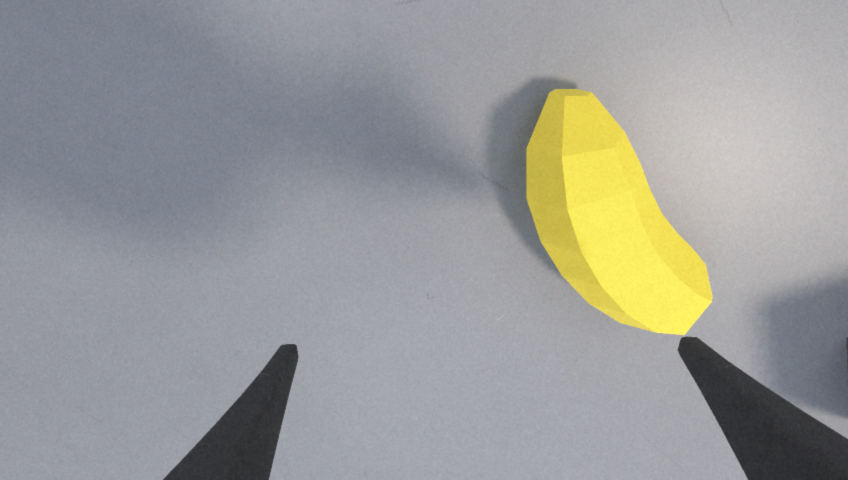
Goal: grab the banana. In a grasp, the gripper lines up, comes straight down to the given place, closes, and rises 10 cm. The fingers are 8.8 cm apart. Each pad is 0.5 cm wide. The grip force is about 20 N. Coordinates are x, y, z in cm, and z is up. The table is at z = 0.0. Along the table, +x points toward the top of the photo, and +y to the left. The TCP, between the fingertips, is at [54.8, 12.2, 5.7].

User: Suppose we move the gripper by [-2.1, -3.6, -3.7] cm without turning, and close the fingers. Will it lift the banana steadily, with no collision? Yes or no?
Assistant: No
